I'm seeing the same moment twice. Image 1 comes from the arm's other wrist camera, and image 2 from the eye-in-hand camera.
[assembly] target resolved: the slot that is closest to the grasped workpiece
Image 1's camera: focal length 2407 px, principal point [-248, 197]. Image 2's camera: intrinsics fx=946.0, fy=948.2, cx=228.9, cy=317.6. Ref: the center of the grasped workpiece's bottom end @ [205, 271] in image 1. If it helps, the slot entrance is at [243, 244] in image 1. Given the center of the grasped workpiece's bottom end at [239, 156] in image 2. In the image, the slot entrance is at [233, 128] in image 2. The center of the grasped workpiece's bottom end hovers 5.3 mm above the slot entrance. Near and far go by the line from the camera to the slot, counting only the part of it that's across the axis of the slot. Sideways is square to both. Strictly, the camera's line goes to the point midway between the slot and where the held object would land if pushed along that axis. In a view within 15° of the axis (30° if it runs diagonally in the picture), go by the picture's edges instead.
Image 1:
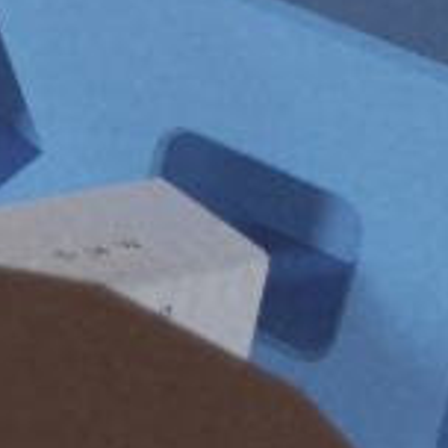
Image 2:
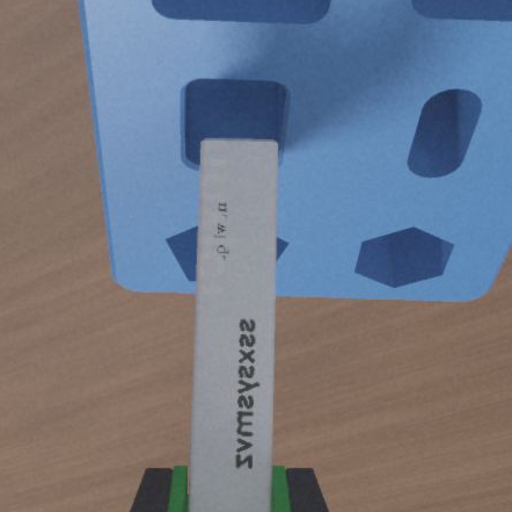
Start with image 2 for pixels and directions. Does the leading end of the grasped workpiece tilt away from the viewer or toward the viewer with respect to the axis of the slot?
Toward
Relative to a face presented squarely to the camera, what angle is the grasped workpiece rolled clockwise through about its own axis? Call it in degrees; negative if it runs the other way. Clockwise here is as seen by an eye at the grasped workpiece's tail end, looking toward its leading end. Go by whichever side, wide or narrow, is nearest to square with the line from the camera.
-1
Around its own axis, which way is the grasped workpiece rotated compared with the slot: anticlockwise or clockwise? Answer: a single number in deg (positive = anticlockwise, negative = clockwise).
+2
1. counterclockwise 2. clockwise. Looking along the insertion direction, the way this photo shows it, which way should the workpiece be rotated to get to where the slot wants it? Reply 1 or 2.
2
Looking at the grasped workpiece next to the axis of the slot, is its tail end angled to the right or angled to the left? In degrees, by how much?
Left, 1°
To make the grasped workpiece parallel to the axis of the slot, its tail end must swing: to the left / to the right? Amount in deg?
Right, 1°
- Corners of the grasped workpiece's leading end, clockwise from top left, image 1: [164, 182], [269, 257], [246, 362], [145, 284]
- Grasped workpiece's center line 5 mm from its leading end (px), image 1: [160, 280]
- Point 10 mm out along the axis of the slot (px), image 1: [185, 281]
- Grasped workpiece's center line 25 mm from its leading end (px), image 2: [235, 309]
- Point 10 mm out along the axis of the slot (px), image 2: [232, 176]
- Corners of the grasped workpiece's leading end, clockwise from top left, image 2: [205, 137], [274, 139], [270, 173], [208, 171]
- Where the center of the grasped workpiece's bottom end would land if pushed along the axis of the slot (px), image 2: [239, 131]
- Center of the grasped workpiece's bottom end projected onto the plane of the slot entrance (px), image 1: [235, 251]
